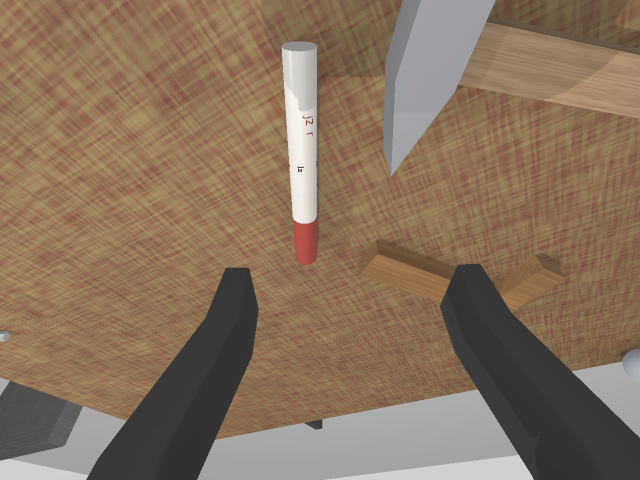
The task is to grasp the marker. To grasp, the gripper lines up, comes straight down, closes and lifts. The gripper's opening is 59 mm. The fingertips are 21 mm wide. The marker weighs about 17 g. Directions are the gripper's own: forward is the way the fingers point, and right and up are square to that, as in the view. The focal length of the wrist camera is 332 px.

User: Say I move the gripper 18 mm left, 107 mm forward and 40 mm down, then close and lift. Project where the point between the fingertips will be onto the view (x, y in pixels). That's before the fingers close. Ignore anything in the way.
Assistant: (304, 189)

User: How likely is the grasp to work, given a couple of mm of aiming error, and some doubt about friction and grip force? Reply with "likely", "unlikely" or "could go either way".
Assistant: likely
